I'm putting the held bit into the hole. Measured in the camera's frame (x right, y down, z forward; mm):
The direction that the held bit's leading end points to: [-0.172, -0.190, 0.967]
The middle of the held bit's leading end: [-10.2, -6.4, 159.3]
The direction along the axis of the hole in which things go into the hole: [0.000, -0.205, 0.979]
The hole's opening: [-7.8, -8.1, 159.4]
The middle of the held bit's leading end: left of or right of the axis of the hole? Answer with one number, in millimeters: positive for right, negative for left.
-2.5
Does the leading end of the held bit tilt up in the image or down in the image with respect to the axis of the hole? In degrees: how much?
down, 1°
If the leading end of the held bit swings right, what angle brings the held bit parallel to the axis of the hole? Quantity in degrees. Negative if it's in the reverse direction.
10
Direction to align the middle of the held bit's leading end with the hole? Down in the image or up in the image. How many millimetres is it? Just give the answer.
up, 1.6 mm
